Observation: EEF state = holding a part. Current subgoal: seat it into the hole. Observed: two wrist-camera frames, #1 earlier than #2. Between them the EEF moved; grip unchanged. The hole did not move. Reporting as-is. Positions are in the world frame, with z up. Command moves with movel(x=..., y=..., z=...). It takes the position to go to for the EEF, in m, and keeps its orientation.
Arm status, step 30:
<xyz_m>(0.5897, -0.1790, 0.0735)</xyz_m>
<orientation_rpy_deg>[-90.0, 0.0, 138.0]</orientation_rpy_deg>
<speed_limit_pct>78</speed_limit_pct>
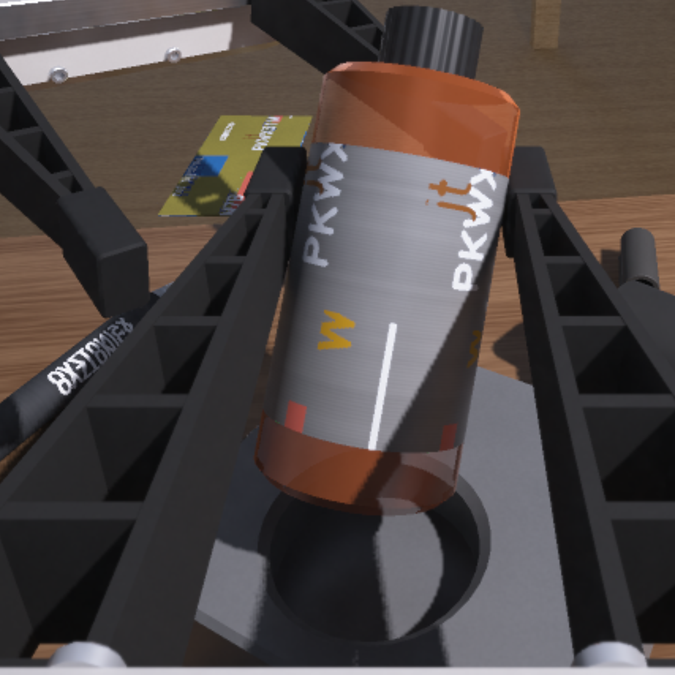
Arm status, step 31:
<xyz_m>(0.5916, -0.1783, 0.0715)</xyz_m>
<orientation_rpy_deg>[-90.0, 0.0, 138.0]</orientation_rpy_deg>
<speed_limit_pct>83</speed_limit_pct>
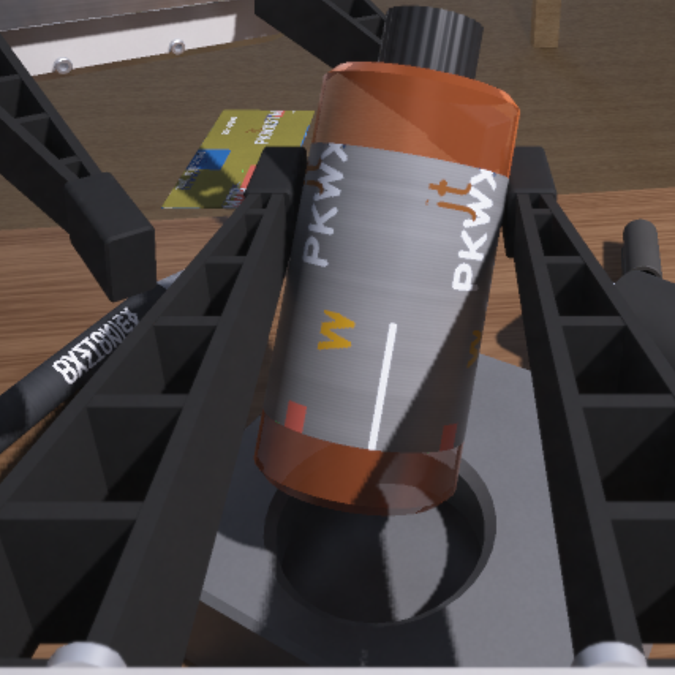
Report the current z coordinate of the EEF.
0.0715 m

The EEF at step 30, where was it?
(0.5897, -0.1790, 0.0735)
